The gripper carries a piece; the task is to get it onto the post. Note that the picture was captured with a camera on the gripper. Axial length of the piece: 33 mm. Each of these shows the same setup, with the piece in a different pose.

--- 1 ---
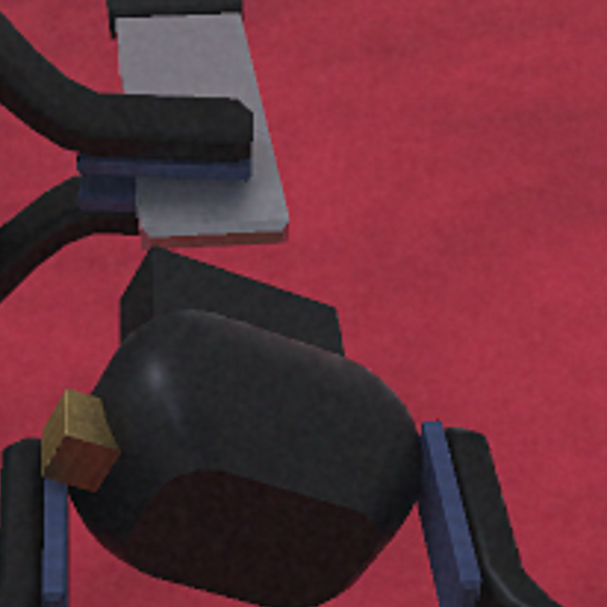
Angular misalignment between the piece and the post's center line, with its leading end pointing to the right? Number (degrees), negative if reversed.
3
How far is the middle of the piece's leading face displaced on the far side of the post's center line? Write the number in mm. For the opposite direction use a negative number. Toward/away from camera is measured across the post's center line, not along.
0.0
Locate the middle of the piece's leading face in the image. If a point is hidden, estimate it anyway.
(228, 305)
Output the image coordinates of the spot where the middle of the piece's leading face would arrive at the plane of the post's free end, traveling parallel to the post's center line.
(216, 239)
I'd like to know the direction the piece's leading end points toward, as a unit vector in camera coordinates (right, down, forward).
[-0.03, -0.67, 0.74]

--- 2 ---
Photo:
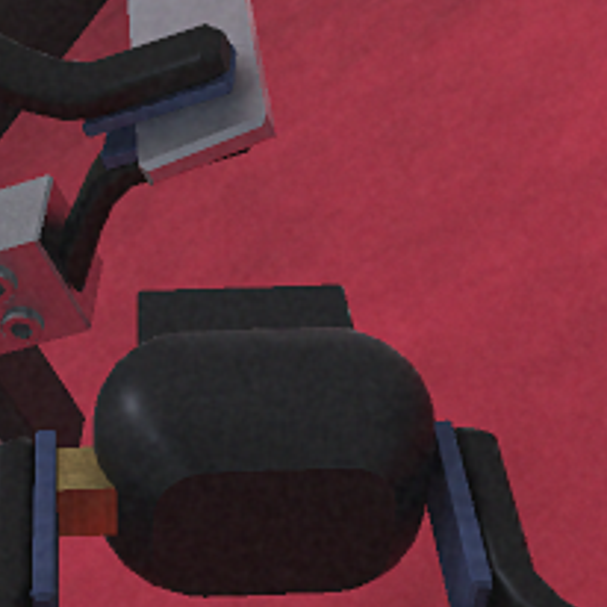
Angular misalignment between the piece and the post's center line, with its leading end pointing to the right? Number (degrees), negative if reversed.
-1
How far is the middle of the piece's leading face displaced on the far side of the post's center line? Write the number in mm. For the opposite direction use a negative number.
3.7
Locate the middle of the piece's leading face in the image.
(238, 320)
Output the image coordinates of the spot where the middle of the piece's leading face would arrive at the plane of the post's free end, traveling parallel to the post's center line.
(219, 178)
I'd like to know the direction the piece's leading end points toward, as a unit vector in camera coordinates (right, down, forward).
[-0.05, -0.60, 0.80]

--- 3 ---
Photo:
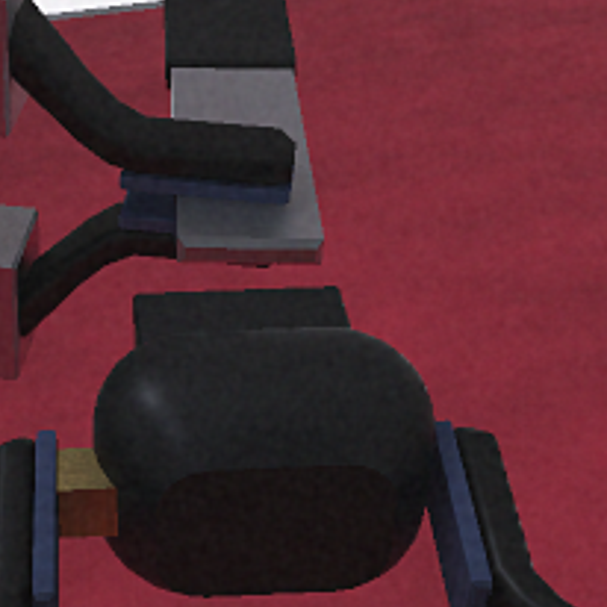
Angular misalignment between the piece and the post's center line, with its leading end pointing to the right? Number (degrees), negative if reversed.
-3
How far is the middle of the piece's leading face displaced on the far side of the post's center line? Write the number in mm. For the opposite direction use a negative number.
1.0
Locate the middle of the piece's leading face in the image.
(235, 322)
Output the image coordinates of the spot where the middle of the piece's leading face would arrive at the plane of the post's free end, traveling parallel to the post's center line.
(230, 265)
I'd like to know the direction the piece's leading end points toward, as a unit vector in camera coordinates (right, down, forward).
[-0.06, -0.58, 0.81]

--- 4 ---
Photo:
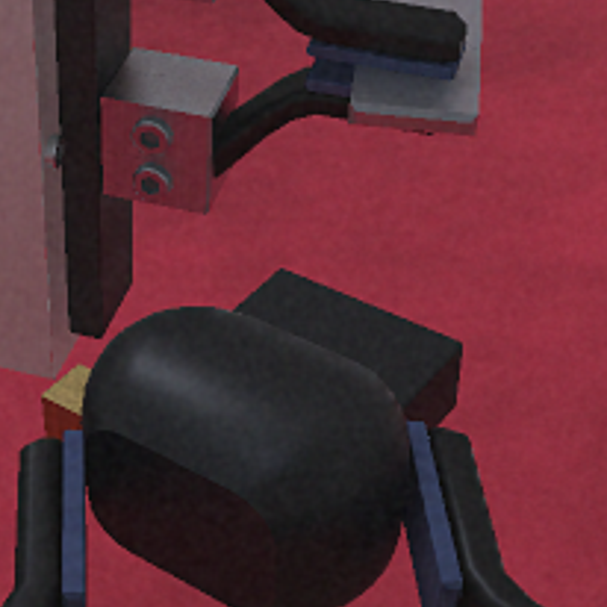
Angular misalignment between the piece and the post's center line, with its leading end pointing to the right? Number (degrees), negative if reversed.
28
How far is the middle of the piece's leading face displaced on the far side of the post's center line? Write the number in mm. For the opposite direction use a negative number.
-5.0
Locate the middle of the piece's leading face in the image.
(366, 335)
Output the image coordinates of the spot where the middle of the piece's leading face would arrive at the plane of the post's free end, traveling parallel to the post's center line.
(393, 88)
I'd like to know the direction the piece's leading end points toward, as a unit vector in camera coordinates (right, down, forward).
[0.61, -0.52, 0.60]

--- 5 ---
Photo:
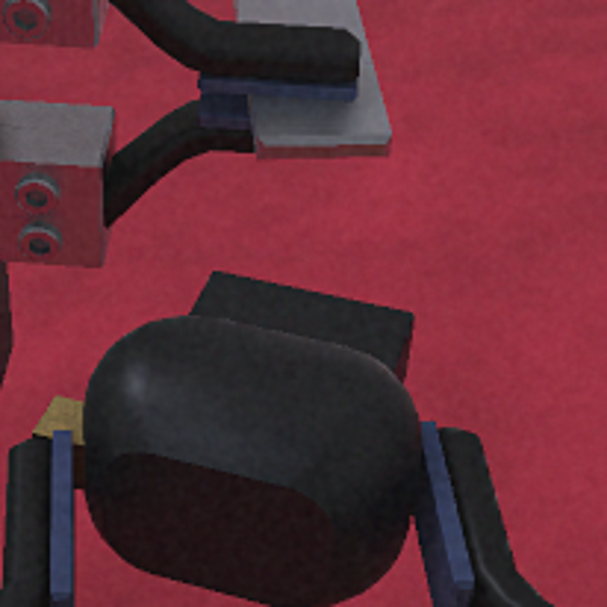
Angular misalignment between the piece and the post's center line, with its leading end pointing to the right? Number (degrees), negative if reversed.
20
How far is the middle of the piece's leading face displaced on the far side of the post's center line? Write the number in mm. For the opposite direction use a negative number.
-2.0
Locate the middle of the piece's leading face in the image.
(309, 323)
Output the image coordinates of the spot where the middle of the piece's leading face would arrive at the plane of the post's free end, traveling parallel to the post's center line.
(278, 146)
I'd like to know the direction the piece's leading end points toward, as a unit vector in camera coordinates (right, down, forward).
[0.33, -0.58, 0.74]

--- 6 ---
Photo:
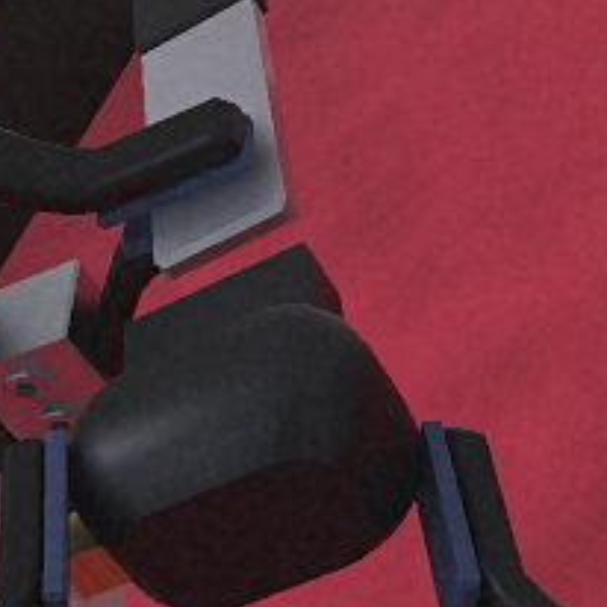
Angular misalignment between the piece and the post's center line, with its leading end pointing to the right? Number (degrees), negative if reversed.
1
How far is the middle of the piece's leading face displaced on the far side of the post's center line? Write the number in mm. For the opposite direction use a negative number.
2.4
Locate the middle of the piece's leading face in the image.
(230, 310)
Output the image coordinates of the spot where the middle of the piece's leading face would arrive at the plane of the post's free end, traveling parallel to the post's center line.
(225, 263)
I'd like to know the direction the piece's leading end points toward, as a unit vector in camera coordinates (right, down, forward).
[-0.01, -0.65, 0.76]

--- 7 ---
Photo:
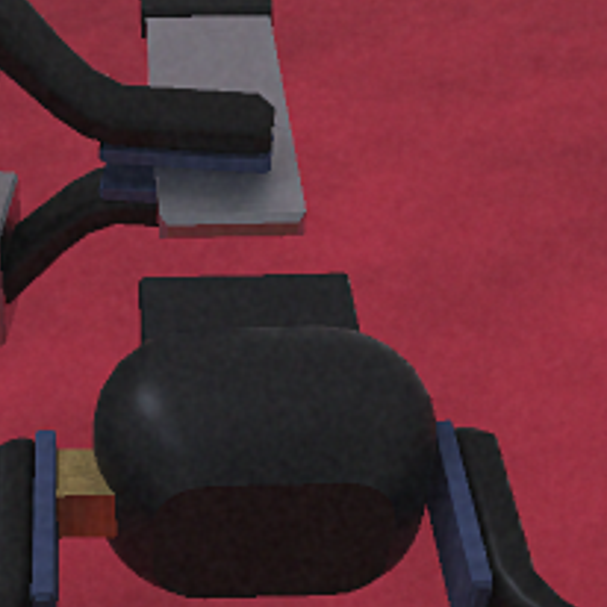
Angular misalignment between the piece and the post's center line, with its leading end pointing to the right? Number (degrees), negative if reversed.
0
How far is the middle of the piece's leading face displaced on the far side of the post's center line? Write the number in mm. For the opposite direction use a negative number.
0.0
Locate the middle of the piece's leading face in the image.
(242, 305)
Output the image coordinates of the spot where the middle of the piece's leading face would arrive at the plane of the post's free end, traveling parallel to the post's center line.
(232, 230)
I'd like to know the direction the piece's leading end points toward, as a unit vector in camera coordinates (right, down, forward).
[-0.04, -0.67, 0.74]

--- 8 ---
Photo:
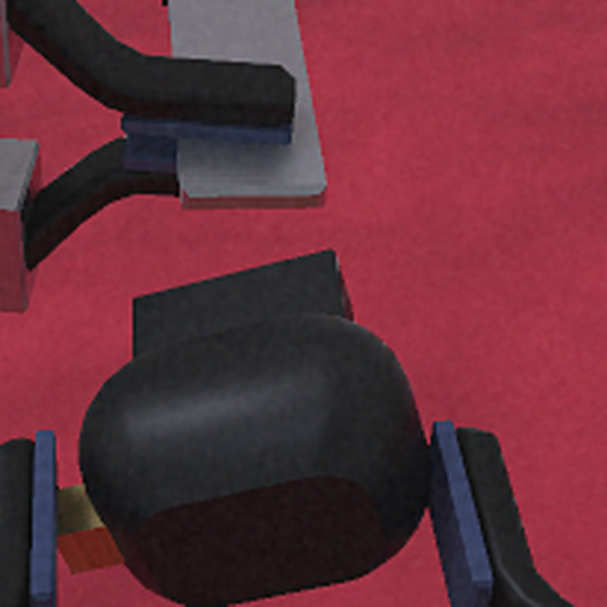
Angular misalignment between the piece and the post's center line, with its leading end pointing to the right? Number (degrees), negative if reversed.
1
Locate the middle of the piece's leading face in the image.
(242, 302)
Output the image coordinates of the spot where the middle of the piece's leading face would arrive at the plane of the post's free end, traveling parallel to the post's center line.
(231, 204)
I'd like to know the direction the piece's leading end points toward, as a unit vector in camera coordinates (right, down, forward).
[-0.01, -0.69, 0.73]
